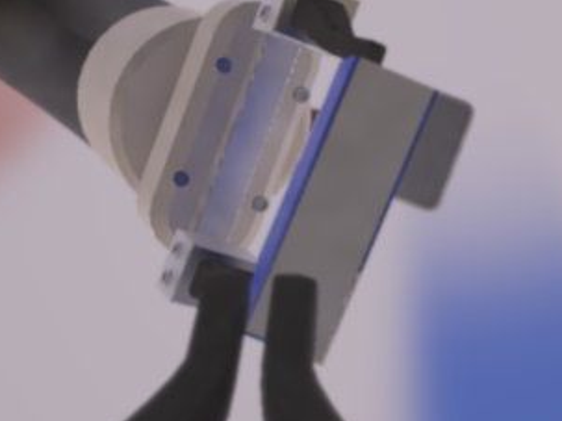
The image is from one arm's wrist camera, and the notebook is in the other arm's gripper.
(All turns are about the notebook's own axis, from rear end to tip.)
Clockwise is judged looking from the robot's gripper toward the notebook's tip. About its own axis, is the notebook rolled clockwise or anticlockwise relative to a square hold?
Anticlockwise

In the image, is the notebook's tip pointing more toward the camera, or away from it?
Toward
